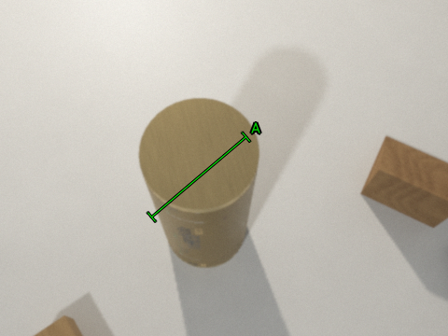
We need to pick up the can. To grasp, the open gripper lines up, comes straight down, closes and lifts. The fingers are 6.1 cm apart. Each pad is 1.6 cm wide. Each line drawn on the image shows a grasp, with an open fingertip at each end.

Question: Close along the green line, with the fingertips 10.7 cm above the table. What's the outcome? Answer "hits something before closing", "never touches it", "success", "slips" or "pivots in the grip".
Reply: success
